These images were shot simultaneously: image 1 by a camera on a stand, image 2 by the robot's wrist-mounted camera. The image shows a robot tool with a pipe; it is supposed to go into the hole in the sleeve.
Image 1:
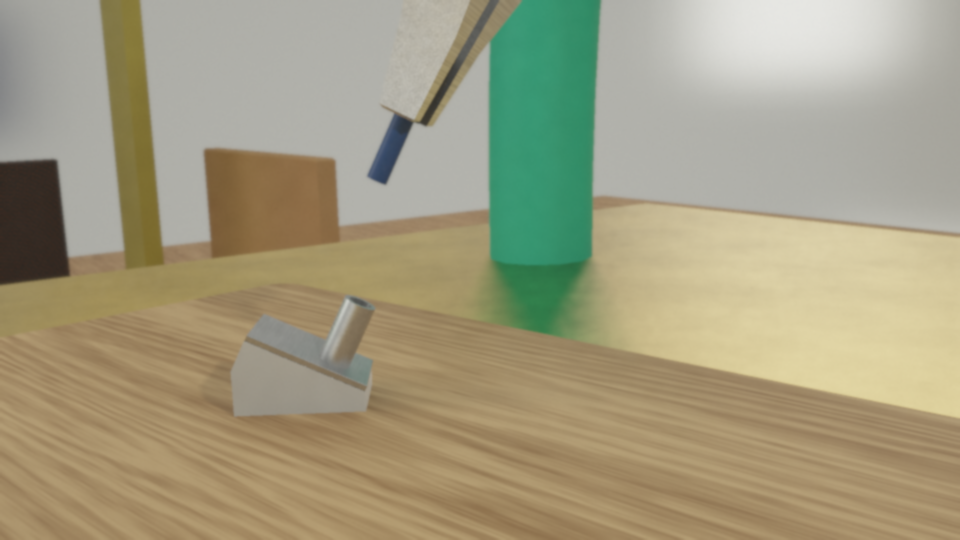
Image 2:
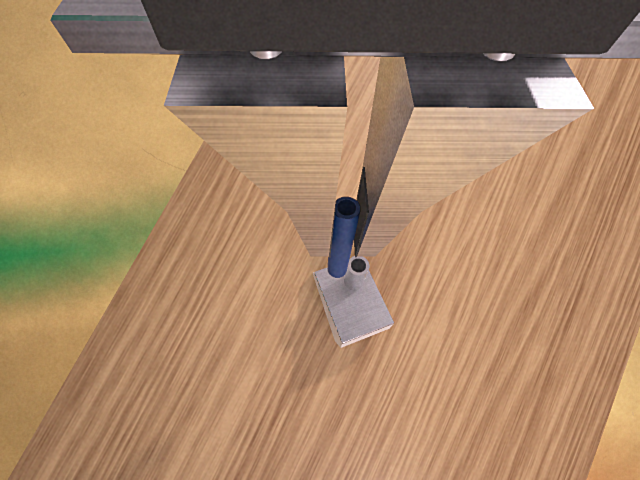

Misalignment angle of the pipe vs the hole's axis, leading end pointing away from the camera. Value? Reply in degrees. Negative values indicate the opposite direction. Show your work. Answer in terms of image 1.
If it were straight, the pipe would be seen about 84° from end-on
It's seen about 84° from end-on
Its rear end leans 84 - 84 = 0°
Final answer: 0

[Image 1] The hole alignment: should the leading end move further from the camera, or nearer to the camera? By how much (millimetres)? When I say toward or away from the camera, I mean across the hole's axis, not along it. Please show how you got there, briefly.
Image 1: leading end at (376, 180), hole at (360, 302)
Image 2: leading end at (337, 268), hole at (358, 265)
Let g be the gap along the axis, d the offset away from image 1's camera, and s the offset to the right in image 1
s ≈ -13.9 mm
In image 1 it looks 48.8 mm out along the axis: 0.97 g + 0.24 d = 48.8
In image 2 it looks -8.7 mm across the axis (right is positive): -0.77 d - 0.63 s = -8.7
Solving: g = 44.7 mm, d = 22.7 mm
Final answer: Nearer, 22.7 mm

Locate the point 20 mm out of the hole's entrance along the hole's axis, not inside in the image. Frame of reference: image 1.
(380, 257)

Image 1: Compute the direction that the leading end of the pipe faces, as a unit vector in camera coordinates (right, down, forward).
[-0.42, 0.90, 0.15]

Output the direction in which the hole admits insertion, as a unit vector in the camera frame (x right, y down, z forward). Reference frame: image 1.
[-0.42, 0.90, 0.15]

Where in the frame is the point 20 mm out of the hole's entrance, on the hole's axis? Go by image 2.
(362, 250)

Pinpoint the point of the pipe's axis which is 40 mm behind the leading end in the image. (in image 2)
(344, 222)

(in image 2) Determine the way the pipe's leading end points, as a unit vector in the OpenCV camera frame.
[-0.01, 0.47, 0.88]

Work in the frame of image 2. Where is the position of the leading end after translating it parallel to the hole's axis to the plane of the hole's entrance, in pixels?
(332, 299)

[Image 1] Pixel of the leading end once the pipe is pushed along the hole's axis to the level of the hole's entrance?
(334, 277)
